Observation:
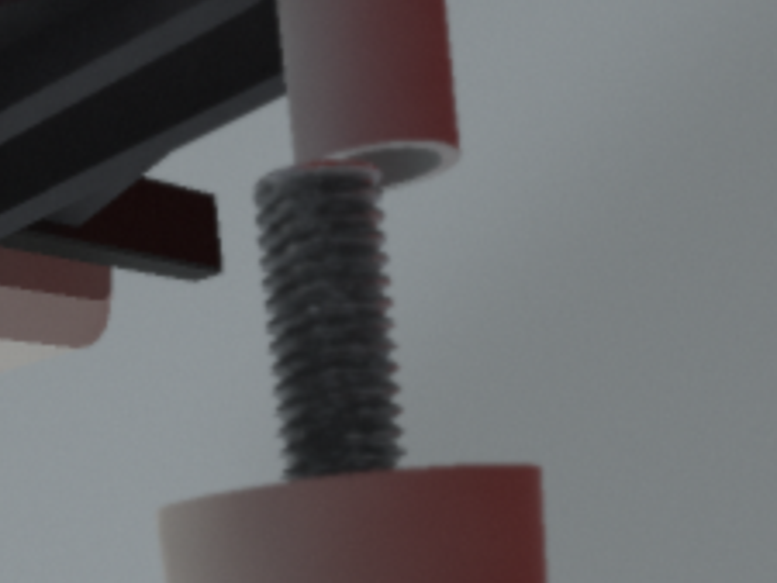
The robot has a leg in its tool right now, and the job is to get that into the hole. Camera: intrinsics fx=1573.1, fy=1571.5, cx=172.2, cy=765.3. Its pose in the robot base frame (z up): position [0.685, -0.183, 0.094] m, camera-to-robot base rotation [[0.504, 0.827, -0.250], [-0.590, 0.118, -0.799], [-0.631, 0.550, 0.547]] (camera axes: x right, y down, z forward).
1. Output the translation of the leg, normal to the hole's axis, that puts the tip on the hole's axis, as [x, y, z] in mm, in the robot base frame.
[-0.4, -11.6, 0.7]
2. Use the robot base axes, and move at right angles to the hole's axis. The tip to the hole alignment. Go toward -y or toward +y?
-y
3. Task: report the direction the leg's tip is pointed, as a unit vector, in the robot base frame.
[-0.85, 0.00, -0.52]
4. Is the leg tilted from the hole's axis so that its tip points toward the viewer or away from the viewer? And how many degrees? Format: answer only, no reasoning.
0°
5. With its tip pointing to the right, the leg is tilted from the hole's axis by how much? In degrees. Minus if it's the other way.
1
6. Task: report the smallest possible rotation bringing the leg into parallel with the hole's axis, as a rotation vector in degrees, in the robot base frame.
[0, 1, 0]
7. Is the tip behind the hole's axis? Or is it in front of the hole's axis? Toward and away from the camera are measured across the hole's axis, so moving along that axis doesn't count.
In front
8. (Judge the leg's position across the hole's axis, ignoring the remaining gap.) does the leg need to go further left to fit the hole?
no
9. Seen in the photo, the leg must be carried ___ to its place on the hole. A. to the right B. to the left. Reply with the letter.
A
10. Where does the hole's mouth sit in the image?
x=377, y=169
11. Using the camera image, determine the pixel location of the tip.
x=316, y=178
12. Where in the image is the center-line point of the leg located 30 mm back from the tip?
x=353, y=576
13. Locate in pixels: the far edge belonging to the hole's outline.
x=378, y=187
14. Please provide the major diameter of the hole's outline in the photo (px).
130 px
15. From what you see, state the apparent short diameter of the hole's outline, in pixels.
37 px
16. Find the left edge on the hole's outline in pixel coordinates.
x=313, y=179
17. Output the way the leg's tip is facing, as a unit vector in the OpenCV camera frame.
[-0.10, -0.99, -0.08]
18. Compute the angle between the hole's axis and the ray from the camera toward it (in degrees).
74°
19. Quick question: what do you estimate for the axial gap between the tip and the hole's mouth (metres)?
0.0030 m
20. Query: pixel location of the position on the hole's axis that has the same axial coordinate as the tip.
x=381, y=206
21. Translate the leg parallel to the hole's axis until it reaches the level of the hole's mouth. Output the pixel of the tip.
x=312, y=138
